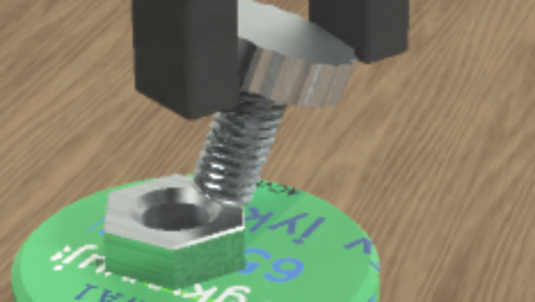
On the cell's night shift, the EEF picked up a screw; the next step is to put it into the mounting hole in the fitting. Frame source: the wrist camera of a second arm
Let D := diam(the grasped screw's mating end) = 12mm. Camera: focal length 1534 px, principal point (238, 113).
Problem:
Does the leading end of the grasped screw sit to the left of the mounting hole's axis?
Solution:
no
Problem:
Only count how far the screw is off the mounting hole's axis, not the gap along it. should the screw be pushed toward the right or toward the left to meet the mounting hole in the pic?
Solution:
toward the left
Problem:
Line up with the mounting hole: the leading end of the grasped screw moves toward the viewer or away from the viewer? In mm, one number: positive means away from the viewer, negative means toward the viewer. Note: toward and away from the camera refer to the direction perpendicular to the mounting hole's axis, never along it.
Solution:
0.8
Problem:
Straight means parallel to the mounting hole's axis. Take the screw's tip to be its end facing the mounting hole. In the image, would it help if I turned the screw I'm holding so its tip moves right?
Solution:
Yes
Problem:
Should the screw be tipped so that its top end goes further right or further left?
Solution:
left
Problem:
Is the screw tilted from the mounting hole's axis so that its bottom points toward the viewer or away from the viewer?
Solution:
toward
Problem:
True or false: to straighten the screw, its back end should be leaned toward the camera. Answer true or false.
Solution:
true
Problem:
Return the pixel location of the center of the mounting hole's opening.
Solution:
(174, 208)
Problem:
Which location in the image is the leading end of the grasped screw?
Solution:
(220, 192)
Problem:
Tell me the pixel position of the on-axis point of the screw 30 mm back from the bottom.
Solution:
(275, 43)
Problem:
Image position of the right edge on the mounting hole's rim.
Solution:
(209, 207)
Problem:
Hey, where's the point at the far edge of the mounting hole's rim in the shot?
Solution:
(174, 192)
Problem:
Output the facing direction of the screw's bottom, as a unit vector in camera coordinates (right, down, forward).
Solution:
[-0.33, 0.89, 0.32]
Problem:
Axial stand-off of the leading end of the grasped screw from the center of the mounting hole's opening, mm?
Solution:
3.5 mm
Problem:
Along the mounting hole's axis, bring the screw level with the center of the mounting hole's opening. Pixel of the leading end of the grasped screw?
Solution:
(220, 209)
